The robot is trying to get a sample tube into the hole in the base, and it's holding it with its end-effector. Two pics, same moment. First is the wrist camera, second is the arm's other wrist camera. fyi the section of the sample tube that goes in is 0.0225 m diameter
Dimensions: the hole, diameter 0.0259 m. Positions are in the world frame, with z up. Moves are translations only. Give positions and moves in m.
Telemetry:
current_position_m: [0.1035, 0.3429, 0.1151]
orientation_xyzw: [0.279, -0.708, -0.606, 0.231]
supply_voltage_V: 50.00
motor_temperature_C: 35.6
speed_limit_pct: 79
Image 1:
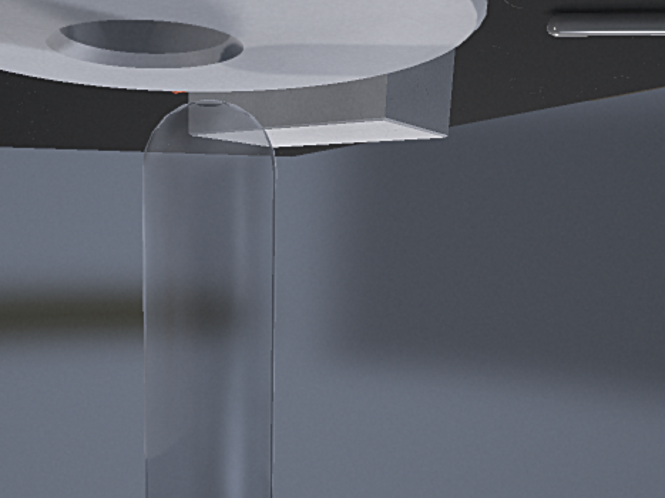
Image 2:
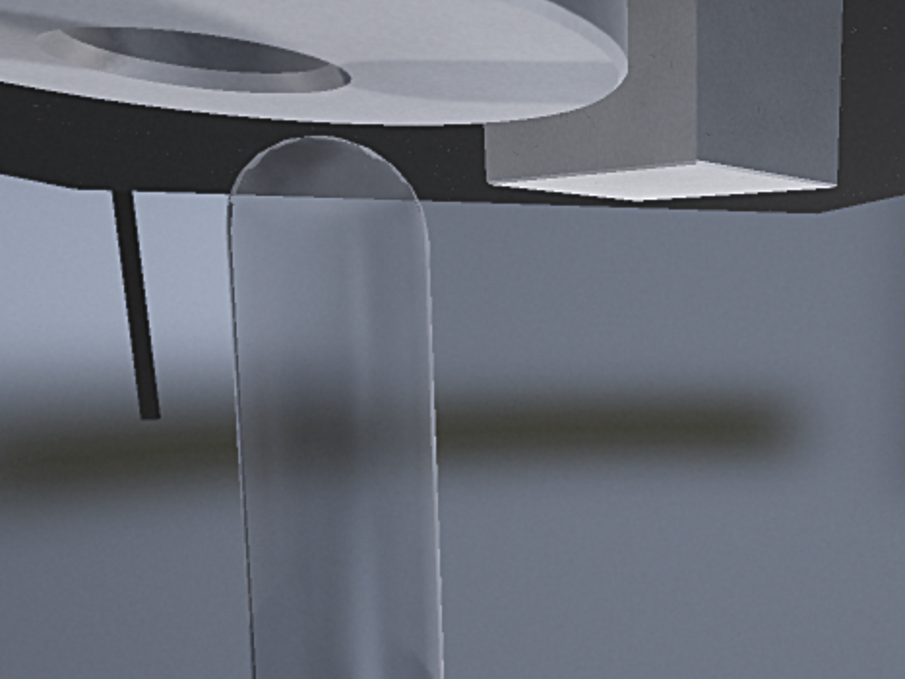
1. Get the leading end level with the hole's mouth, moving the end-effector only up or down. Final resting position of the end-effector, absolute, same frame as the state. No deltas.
[0.1035, 0.3429, 0.1082]
